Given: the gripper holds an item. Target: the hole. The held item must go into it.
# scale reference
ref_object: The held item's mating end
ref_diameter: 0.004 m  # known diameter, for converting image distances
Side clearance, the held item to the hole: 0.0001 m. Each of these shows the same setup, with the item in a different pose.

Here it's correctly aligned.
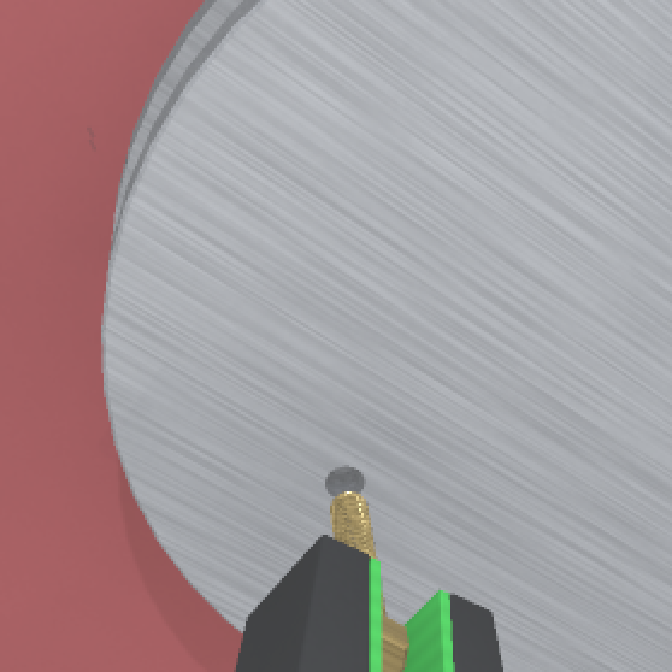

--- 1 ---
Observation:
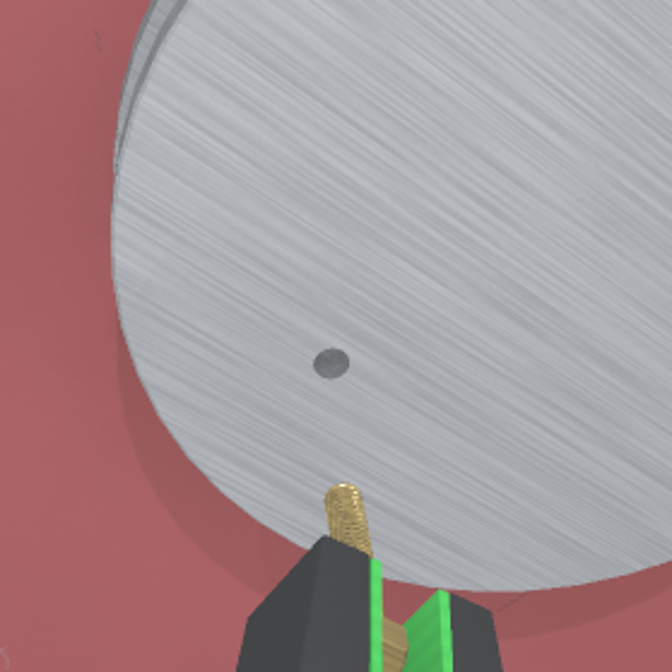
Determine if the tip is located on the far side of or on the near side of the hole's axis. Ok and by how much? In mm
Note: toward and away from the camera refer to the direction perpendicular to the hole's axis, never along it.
1.2 mm to the far side
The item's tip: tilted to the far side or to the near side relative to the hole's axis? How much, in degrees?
0 degrees
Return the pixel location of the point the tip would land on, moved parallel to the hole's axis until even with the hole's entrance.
(321, 374)
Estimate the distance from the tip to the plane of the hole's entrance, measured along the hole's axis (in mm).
23.1

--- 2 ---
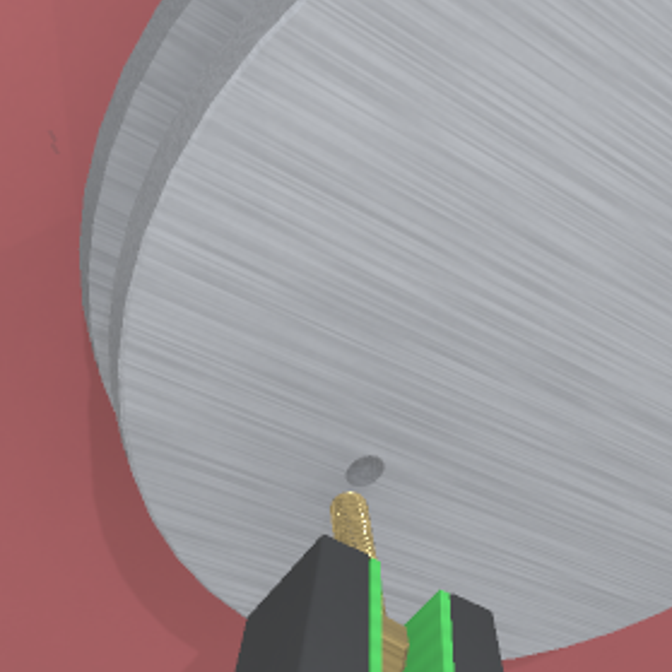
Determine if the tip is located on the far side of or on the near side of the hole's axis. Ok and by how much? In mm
2.2 mm to the far side
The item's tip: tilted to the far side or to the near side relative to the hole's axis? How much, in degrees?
13 degrees to the far side
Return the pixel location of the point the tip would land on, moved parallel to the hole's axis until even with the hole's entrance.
(344, 498)
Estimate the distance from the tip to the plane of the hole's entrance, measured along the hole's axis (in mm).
1.3

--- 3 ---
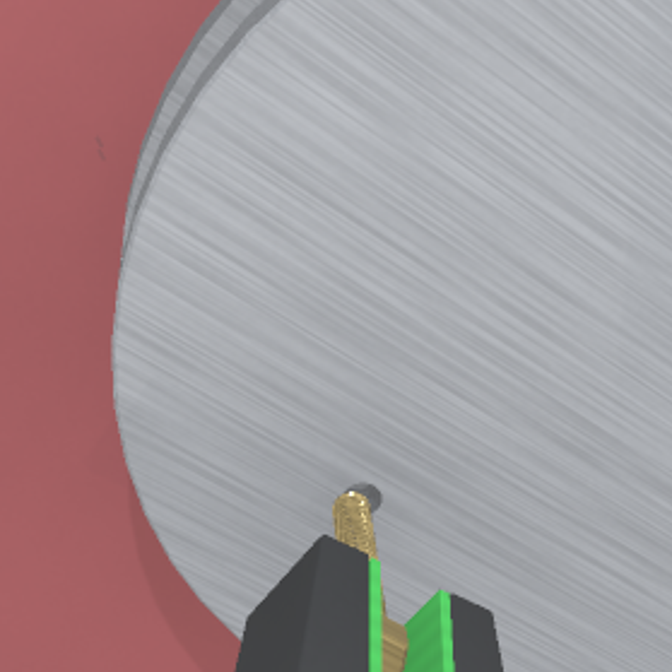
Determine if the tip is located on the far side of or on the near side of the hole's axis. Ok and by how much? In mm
0.5 mm to the far side
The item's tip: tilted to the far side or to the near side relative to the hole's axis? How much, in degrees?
0 degrees
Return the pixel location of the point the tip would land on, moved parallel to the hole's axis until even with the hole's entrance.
(350, 505)
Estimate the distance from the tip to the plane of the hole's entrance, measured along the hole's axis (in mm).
0.2
